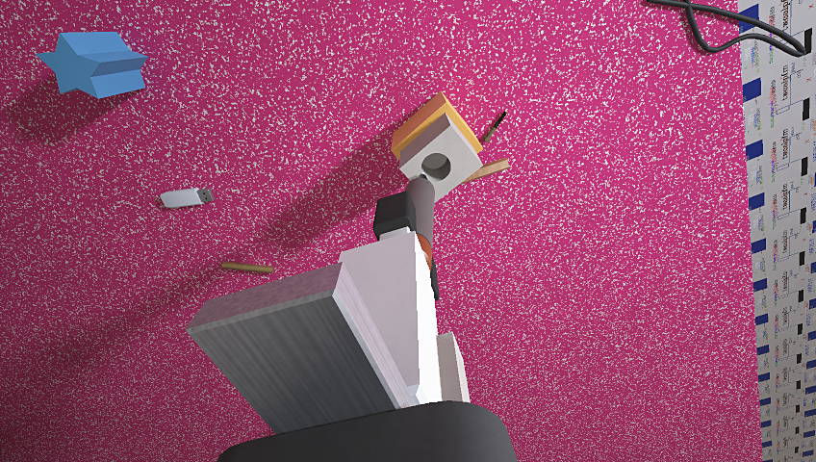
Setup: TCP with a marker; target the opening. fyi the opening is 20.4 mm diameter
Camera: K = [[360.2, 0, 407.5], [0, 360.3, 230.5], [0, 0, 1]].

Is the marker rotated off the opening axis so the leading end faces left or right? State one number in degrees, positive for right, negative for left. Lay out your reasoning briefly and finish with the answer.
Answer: Leading end at (423, 173)
50 mm back along its center line: (418, 197)
If it were straight, that would be at (426, 205)
The difference has a component of 6.0 px left
At about 1.8 px/mm, that's 6.0 / 1.8 = 3.3 mm
Its tail end leans asin(3.3 / 50) = 4° that way, so its leading end points right
Final answer: 4
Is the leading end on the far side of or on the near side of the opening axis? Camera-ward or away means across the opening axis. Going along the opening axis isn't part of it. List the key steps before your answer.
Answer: Leading end at (423, 173), opening at (436, 167)
Gap along the axis ≈ 2.7 mm
Pushed straight in, it lands at (422, 171)
Its miss has a component of 2.2 px to the far side
Scale that way ≈ 1.39 px/mm
Offset = 2.2 / 1.39 = 1.6 mm
Final answer: Far side
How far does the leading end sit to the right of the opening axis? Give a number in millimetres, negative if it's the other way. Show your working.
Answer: Leading end at (423, 173), opening at (436, 167)
Gap along the axis ≈ 2.7 mm
Pushed straight in, it lands at (422, 171)
Its miss has a component of 13.7 px left
Scale that way ≈ 1.47 px/mm
Offset = 13.7 / 1.47 = 9.3 mm
Final answer: -9.3
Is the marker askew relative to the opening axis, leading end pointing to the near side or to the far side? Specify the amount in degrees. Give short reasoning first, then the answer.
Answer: If it were straight, the marker would be seen about 21° from end-on
It's seen about 15° from end-on
Its tail end leans 21 - 15 = 6° to the near side, so its leading end points to the far side
Final answer: Far side, 6°
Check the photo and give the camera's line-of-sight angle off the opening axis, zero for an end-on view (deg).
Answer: 20°
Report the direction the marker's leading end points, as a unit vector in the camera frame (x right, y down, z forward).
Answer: [0.08, -0.41, 0.91]
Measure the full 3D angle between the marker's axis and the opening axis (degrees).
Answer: 7°
